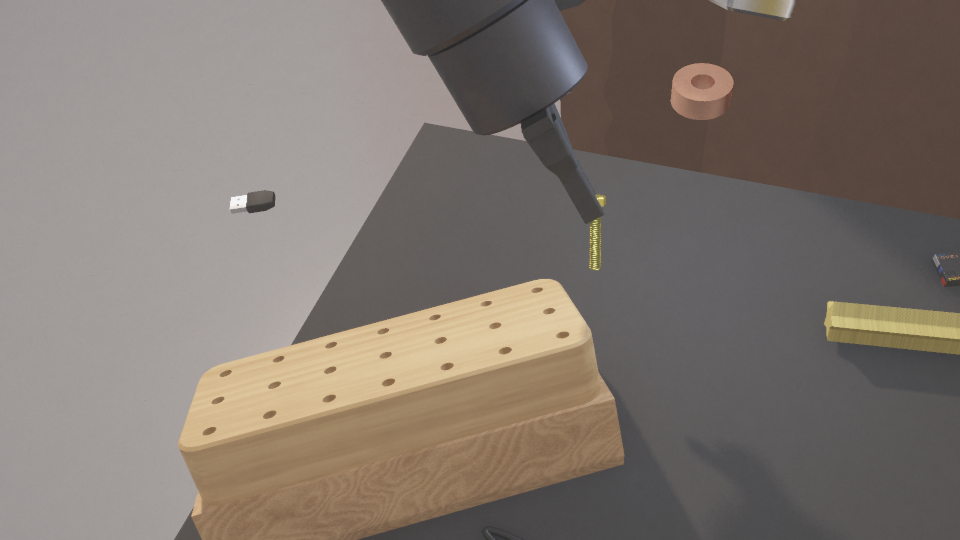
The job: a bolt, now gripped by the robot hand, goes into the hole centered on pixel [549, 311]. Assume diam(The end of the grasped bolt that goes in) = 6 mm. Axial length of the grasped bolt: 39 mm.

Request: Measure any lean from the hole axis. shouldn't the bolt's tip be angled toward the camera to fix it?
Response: no
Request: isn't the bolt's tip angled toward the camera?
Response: yes
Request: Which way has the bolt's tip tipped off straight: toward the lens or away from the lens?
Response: Toward the lens, by 7°.
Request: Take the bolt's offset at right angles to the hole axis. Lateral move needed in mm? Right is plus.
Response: -27 mm
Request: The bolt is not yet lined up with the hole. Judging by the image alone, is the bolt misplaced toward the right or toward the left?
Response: Toward the right
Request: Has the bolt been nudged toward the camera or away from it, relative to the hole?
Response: Away from it
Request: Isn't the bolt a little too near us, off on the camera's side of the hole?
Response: No
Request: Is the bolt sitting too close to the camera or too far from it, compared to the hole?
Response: Too far
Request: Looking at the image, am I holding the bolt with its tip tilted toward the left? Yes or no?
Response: Yes
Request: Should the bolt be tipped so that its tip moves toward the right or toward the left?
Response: Its tip should move toward the right.
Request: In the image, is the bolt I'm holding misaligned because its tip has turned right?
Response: No
